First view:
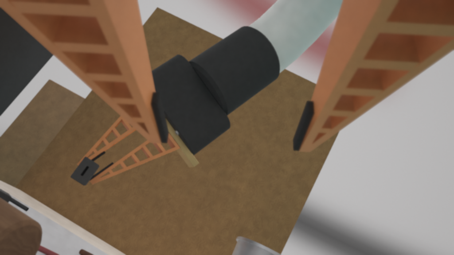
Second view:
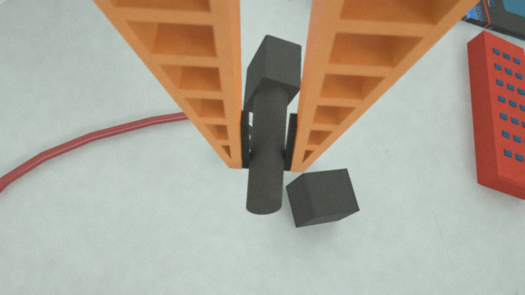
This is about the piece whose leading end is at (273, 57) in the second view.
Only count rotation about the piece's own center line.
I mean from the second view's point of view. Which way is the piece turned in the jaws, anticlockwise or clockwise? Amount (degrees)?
20° clockwise
